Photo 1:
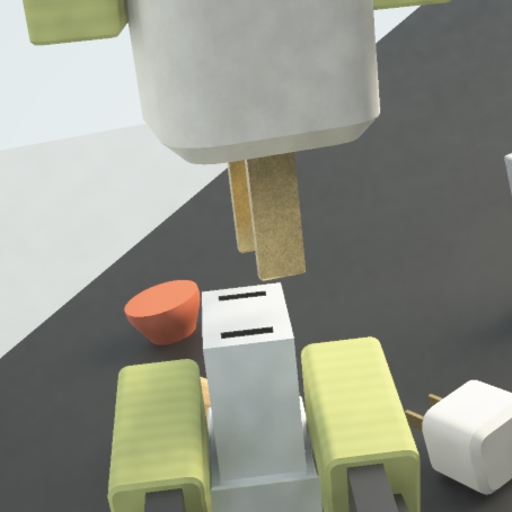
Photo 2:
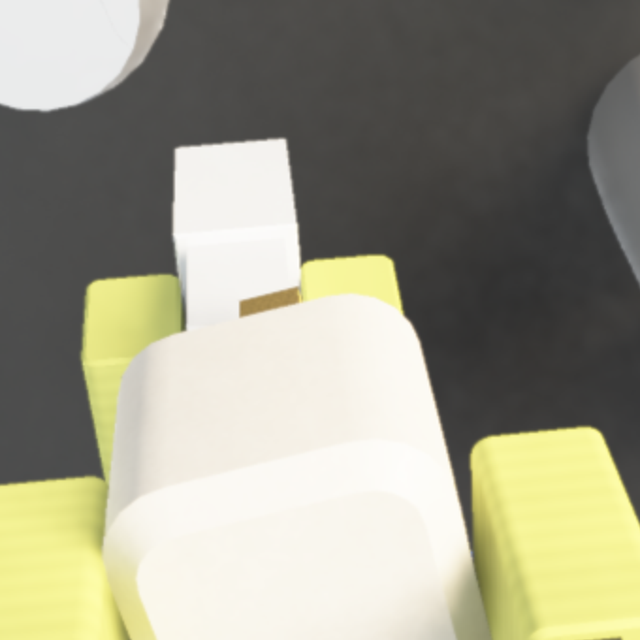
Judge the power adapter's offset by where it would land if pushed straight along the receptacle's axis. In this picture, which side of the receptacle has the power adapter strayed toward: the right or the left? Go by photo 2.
It has strayed toward the right.

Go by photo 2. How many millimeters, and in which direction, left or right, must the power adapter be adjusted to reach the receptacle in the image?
4.4 mm, left

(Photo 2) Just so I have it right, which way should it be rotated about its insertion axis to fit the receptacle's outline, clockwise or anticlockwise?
Clockwise

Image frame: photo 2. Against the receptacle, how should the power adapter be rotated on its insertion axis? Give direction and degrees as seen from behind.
Clockwise 10.1°

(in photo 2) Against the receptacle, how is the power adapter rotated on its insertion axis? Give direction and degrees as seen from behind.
Anticlockwise 10.1°

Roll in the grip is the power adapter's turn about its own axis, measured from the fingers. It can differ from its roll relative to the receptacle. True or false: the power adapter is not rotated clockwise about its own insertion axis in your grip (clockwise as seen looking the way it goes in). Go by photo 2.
True

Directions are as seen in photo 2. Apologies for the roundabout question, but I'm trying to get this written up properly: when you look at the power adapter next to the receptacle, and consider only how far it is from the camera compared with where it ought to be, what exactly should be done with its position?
Move it farther from the camera

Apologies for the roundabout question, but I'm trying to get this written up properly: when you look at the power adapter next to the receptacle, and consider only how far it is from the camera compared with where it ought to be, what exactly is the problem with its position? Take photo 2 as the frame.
It's too close to the camera

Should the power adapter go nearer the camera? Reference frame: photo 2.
No
